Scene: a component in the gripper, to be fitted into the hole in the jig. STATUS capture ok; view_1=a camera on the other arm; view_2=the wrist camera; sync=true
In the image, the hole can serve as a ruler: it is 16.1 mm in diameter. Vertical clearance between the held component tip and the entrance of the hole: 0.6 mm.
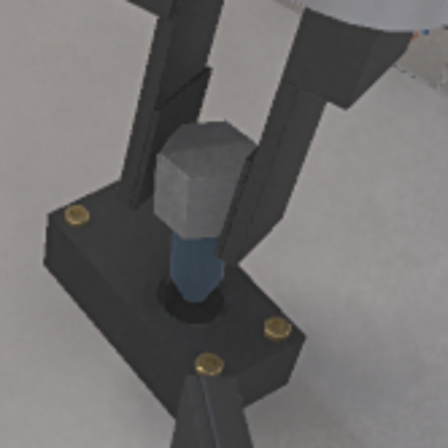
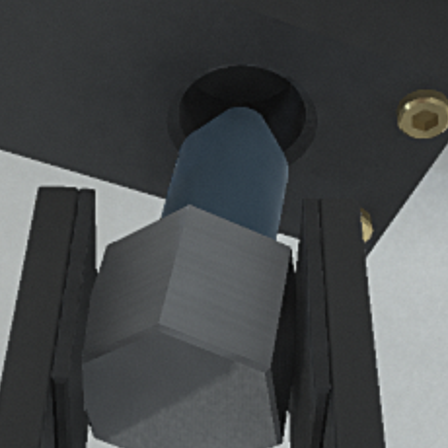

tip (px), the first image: [194, 294]
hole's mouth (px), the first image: [193, 295]
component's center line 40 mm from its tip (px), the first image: [206, 169]
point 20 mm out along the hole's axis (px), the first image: [207, 243]
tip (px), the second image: [242, 126]
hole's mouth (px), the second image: [241, 123]
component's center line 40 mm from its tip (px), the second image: [187, 363]
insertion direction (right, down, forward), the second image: [0.01, -0.75, 0.67]
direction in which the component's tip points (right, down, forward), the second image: [0.15, -0.70, 0.70]
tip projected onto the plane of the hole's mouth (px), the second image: [242, 123]
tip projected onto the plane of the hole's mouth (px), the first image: [194, 295]
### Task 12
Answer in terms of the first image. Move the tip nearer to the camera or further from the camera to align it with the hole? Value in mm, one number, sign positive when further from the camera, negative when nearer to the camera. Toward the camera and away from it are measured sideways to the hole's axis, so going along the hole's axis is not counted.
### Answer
0
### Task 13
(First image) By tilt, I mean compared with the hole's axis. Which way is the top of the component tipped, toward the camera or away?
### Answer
away
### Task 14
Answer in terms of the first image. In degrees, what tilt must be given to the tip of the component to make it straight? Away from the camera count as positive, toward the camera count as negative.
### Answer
+5°
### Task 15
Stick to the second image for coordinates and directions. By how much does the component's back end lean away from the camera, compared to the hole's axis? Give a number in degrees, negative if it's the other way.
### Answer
-3
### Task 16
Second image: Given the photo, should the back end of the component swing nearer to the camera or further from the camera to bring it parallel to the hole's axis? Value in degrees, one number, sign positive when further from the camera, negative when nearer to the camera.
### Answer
3
